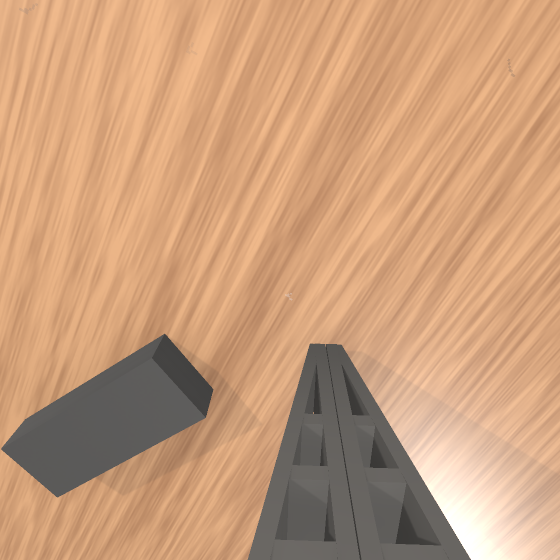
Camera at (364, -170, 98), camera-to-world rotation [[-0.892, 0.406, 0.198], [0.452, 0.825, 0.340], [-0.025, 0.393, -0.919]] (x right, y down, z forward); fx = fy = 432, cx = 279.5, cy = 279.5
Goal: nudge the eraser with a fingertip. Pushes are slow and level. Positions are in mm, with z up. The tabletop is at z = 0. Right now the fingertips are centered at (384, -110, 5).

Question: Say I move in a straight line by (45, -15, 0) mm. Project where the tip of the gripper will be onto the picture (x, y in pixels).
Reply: (145, 384)

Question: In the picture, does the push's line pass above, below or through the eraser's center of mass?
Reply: Above it

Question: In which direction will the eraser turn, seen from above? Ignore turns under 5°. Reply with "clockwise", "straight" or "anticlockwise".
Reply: anticlockwise
